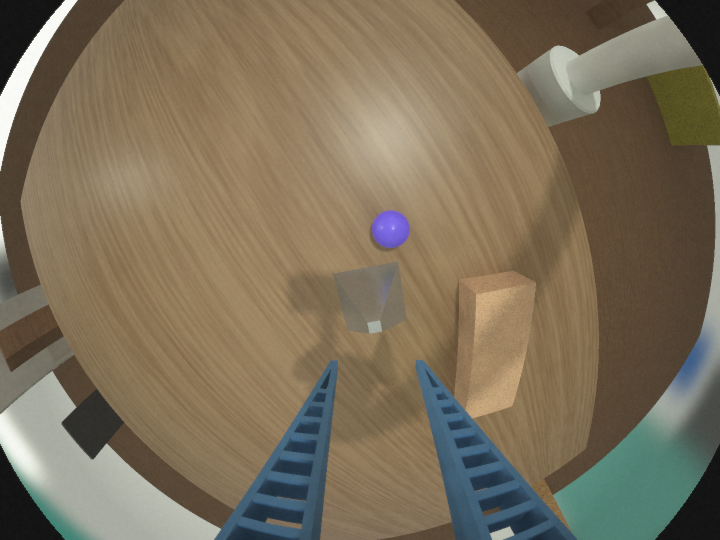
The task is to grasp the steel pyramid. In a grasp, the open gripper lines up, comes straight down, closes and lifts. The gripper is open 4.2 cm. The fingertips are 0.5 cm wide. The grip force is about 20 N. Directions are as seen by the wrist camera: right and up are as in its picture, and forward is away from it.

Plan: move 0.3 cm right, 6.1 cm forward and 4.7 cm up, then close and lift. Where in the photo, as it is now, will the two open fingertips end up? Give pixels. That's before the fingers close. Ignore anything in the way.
(348, 274) and (403, 275)

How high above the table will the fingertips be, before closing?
3.3 cm

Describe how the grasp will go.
The fingers miss it, and close on air.

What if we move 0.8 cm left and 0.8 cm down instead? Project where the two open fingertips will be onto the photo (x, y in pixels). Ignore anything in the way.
(323, 376) and (400, 377)

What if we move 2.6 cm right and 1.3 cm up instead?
(386, 341) and (460, 338)

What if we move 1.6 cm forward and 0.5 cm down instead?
(340, 362) and (409, 362)

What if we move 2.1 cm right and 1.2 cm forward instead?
(376, 356) and (445, 354)
